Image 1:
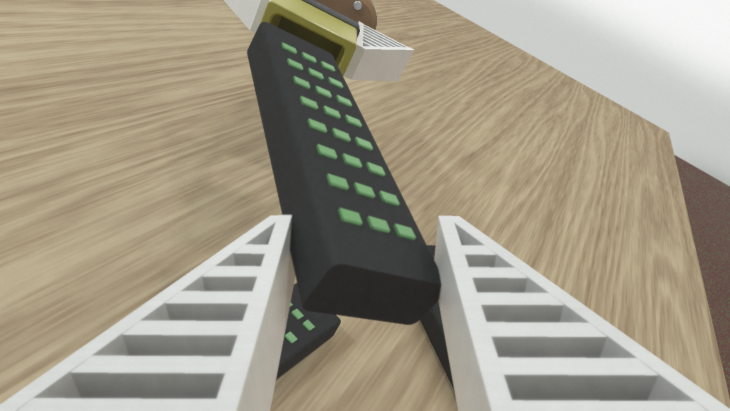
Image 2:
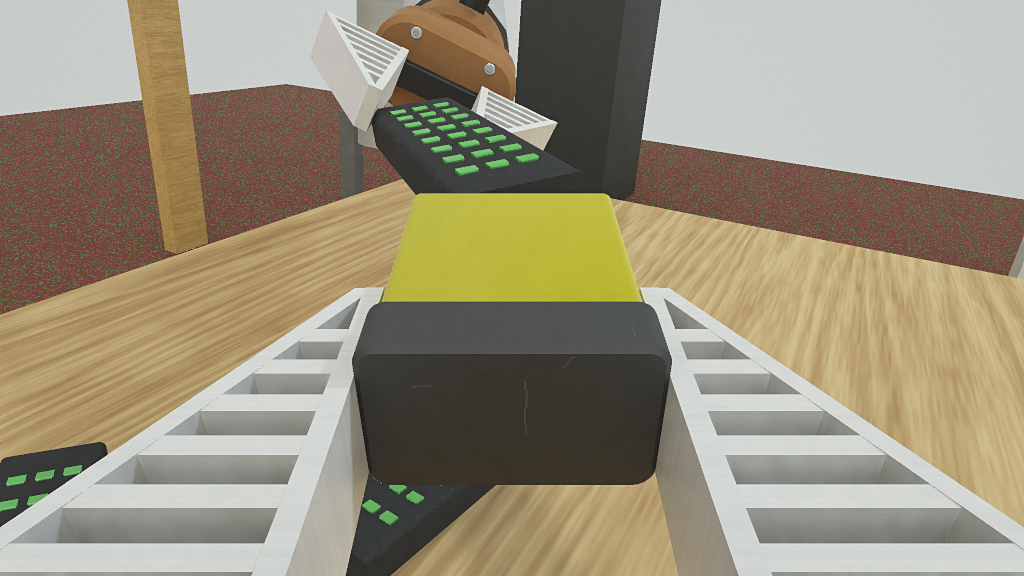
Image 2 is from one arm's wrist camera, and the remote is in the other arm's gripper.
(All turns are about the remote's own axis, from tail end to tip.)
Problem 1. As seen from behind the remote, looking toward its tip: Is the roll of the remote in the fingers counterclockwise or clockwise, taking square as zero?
clockwise
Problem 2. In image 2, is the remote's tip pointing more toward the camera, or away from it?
toward
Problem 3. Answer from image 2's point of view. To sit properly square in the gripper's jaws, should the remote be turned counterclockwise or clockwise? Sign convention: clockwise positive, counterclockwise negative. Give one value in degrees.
33
